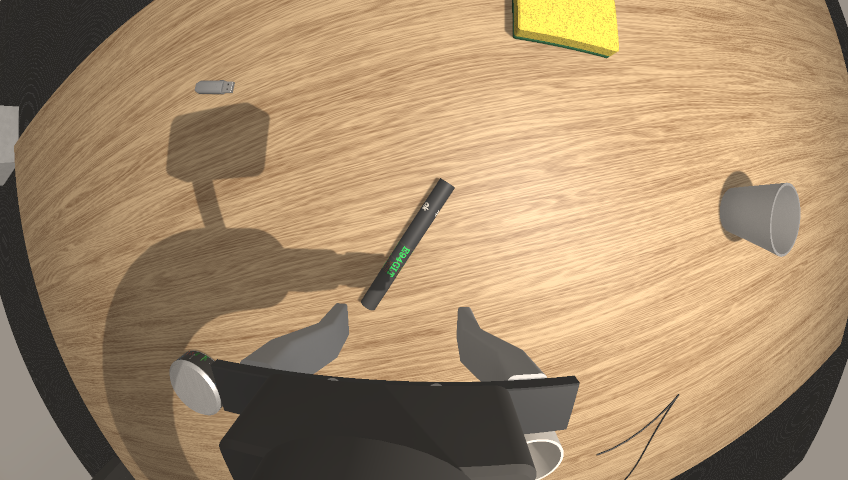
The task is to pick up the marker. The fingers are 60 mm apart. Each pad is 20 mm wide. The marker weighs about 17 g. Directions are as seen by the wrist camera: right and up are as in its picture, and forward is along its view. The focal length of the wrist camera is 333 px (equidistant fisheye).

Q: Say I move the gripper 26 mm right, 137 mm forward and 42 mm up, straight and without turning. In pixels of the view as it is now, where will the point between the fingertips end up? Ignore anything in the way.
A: [438, 242]

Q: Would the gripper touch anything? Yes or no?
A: Yes
